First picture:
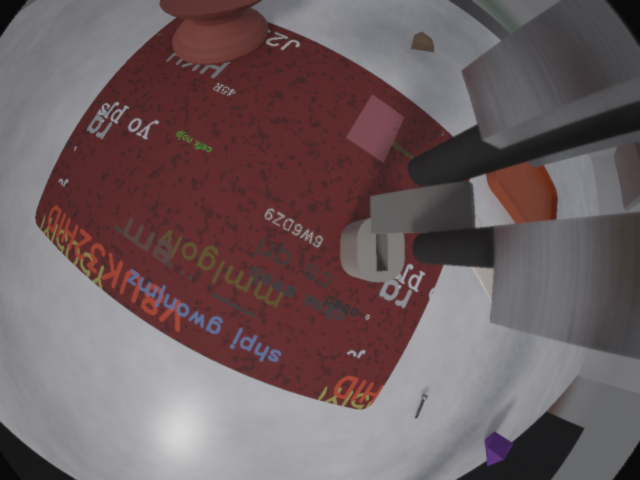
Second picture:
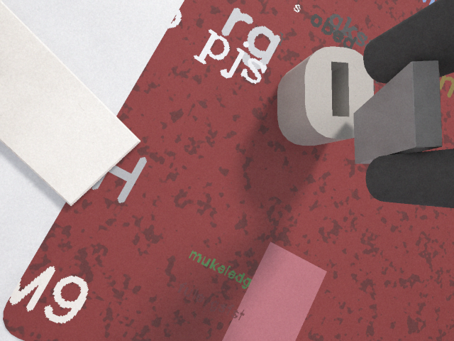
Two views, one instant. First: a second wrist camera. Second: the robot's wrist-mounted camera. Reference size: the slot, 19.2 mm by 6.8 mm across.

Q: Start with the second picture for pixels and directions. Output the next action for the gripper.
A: Tilt the gripped plate's tail end 8° down in the image and 21° away from the camera, pivoting on its leading end. Move the gripped plate 1.9 cm up in the image. Then slide it straight in.
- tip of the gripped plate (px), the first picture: [373, 215]
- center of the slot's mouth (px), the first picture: [382, 252]
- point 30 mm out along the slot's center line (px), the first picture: [419, 252]
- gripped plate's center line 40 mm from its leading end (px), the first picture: [452, 207]
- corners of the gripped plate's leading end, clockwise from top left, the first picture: [369, 196], [376, 197], [377, 233], [370, 233]
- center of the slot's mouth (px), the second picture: [340, 89]
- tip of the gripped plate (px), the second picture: [361, 138]
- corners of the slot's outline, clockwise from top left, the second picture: [331, 61], [348, 62], [349, 116], [332, 116]
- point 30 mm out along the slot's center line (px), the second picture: [406, 59]
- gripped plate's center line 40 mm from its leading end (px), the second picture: [409, 112]
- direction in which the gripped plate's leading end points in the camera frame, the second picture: [0.14, 0.04, 0.99]
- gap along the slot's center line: 0.3 cm
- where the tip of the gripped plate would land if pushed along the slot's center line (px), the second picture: [356, 139]
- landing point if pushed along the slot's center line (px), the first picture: [370, 216]
